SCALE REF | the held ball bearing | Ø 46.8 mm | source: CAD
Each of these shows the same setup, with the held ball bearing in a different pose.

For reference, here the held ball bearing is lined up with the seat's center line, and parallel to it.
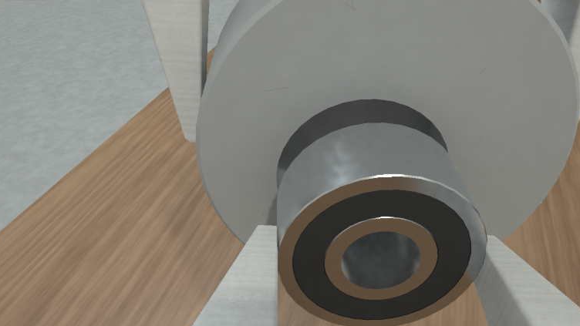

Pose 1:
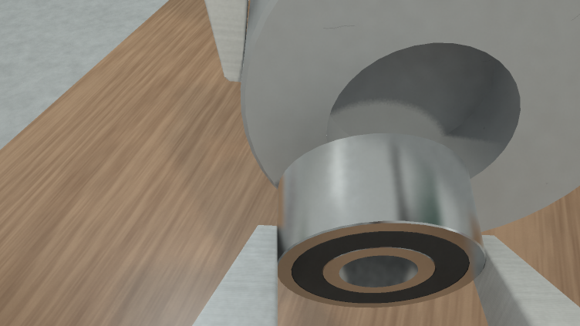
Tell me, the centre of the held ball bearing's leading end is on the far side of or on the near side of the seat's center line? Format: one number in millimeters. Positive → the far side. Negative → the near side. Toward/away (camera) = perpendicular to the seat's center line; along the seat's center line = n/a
6.4
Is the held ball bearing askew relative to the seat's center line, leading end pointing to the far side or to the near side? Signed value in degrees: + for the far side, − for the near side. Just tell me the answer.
-12.2
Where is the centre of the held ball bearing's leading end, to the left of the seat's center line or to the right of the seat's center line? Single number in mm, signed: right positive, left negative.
-15.2
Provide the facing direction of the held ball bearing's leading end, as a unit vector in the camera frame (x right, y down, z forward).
[0.02, -0.85, 0.52]

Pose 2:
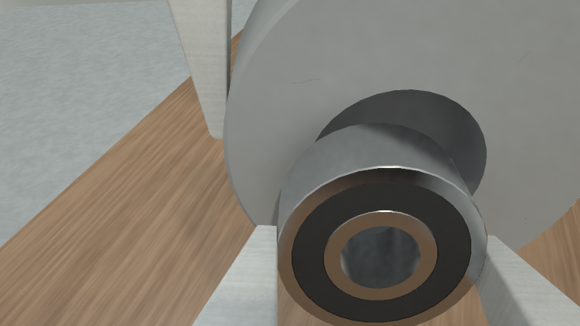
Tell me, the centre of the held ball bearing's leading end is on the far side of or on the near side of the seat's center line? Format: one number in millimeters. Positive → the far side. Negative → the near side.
2.6
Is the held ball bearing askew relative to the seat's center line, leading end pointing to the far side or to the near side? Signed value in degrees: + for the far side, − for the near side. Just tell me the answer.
5.3
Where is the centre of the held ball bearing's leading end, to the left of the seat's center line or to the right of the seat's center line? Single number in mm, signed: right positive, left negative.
-8.6
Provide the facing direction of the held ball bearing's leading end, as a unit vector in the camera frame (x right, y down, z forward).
[0.04, -0.54, 0.84]

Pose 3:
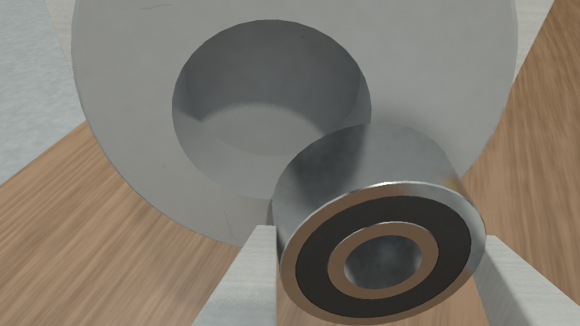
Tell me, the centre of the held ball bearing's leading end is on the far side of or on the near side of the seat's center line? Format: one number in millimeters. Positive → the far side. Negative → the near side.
24.1
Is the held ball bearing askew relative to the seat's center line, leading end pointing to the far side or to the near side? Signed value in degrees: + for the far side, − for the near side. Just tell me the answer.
-4.3
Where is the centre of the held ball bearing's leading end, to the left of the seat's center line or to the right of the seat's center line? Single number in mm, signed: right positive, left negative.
20.0
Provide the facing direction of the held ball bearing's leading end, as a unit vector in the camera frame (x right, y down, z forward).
[-0.09, -0.65, 0.75]

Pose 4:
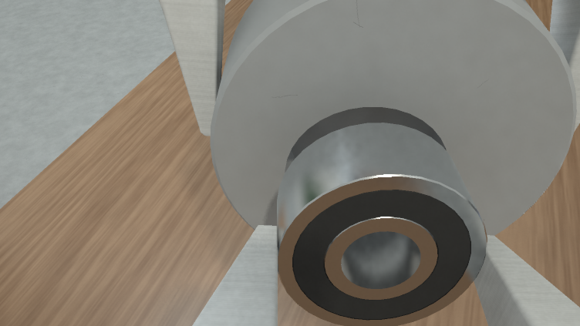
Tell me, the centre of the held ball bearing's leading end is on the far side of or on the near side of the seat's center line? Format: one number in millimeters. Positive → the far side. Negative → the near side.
-7.0
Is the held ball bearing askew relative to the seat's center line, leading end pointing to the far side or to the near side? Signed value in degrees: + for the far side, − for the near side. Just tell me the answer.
5.4
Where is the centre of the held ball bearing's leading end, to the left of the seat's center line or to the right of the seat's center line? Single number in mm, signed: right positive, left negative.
-0.2
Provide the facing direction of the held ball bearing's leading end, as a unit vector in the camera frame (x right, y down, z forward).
[0.00, -0.61, 0.80]
